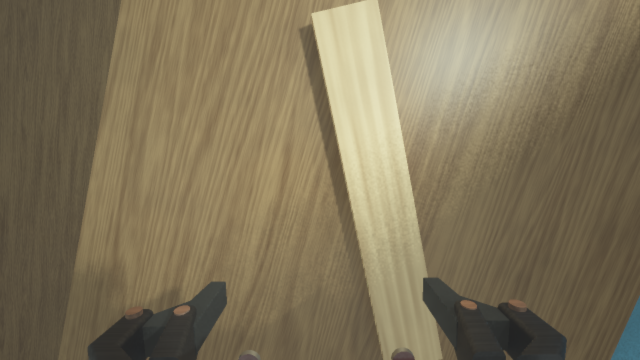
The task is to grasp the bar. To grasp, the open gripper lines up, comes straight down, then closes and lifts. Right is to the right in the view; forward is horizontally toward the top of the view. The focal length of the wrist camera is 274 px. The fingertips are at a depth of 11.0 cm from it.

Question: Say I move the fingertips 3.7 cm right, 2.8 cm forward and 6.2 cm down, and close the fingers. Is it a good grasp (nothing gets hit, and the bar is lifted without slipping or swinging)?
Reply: Yes

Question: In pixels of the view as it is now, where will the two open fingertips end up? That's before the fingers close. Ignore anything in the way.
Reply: [319, 196] and [448, 194]

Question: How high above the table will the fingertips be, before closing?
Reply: 0.7 cm
